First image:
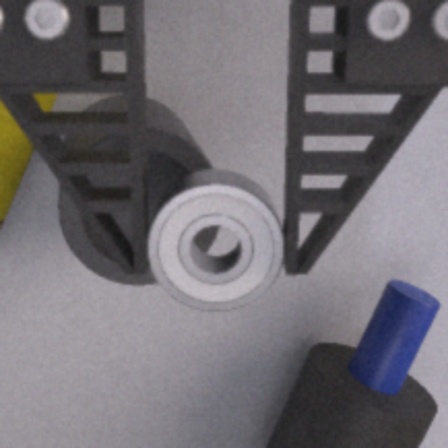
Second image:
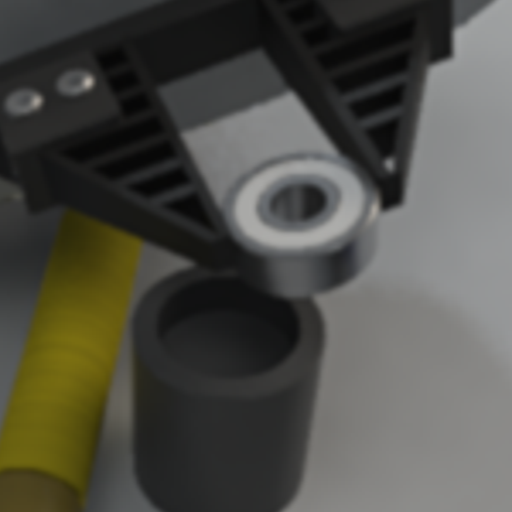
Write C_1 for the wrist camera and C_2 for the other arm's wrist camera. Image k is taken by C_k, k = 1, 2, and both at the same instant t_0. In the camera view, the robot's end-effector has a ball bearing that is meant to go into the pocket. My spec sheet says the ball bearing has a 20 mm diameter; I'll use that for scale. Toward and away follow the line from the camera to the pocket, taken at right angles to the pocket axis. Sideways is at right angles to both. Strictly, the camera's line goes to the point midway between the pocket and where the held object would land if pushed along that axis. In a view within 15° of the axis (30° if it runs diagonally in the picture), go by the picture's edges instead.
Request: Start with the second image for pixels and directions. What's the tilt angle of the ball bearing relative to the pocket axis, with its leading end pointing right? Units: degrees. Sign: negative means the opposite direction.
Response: 10
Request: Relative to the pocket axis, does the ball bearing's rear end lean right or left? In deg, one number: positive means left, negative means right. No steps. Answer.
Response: 10
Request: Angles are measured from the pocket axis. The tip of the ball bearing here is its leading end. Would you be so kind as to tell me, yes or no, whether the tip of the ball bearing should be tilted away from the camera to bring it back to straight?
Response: No
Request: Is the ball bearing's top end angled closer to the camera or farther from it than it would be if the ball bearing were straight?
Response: It's angled closer to the camera.
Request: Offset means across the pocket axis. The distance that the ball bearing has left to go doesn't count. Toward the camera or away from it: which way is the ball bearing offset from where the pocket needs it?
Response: Away
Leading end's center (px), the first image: (215, 232)
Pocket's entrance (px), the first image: (142, 210)
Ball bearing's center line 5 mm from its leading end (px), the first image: (215, 243)
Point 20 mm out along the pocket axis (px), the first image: (155, 254)
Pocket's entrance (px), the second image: (228, 325)
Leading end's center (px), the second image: (302, 241)
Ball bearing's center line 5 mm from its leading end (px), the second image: (299, 215)
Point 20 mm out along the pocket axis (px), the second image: (236, 219)
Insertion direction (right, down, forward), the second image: [0.09, 0.64, 0.76]
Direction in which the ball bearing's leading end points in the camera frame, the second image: [0.26, 0.60, 0.76]
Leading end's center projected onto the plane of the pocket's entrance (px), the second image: (294, 309)
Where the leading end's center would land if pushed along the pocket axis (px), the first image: (202, 206)
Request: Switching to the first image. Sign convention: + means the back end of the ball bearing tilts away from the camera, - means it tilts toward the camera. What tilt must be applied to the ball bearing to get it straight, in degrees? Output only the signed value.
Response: +4
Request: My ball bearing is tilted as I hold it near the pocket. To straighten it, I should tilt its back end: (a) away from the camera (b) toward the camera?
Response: a
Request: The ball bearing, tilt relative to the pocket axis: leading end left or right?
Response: Right
